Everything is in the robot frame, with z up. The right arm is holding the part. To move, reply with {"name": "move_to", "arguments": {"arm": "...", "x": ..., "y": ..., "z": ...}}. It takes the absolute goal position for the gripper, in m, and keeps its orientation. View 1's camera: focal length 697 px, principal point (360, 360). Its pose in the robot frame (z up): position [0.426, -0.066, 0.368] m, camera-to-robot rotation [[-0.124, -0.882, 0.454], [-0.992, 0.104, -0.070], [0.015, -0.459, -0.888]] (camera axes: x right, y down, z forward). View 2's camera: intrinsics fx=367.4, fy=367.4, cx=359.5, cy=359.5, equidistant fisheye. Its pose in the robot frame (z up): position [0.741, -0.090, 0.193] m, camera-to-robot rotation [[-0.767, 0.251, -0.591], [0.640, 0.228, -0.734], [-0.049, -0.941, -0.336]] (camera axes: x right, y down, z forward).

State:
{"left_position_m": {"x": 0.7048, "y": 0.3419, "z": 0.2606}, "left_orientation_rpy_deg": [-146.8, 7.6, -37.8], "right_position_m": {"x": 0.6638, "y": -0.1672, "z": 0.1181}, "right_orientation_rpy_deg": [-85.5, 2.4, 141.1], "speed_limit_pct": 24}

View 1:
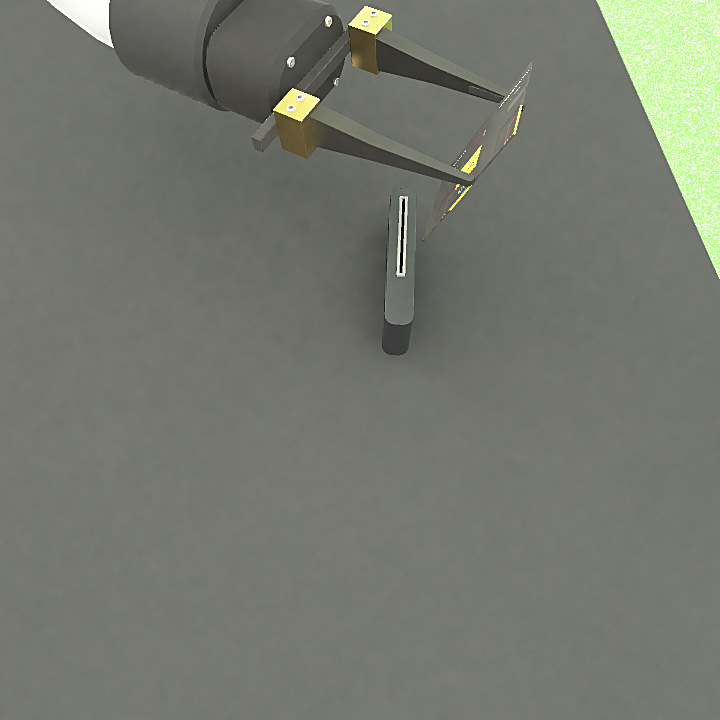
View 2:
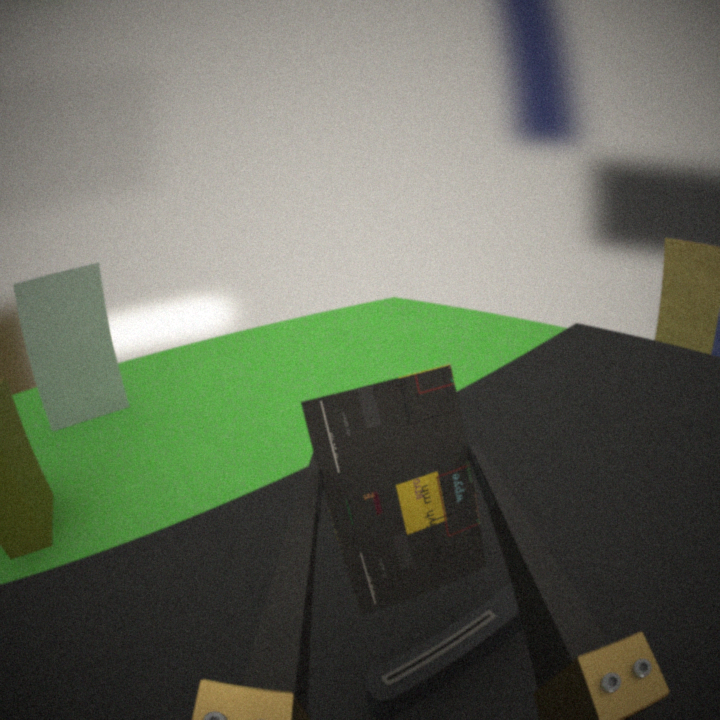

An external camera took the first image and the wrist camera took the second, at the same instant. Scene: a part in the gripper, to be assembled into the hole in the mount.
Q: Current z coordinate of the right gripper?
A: 0.1181 m
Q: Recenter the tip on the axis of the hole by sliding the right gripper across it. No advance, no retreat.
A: {"name": "move_to", "arguments": {"arm": "right", "x": 0.6670, "y": -0.1518, "z": 0.1181}}
